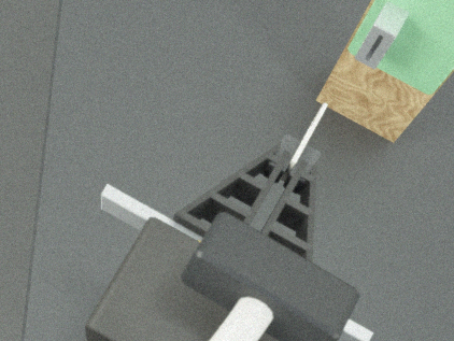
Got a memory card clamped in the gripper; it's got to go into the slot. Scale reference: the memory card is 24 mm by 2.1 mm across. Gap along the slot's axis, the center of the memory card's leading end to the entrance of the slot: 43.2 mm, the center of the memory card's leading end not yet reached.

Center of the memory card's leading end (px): (319, 114)
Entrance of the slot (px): (374, 48)
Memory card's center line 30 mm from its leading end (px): (289, 168)
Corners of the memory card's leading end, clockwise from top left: (323, 102), (327, 104), (315, 126), (311, 124)
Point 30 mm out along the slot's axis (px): (344, 100)
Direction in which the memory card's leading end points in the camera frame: [0.49, -0.85, 0.19]
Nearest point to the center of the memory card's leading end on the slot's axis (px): (331, 123)
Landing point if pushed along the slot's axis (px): (362, 39)
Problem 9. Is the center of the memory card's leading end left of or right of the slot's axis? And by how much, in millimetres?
Left, 6.9 mm
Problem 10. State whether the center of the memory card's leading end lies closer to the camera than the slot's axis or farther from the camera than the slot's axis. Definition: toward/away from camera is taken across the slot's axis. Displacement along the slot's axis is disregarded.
Closer
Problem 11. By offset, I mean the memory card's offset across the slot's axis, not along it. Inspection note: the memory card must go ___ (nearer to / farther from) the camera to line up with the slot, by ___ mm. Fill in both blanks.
Farther from, 2.2 mm
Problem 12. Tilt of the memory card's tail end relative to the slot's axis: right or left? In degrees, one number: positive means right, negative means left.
1
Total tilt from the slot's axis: 1 deg
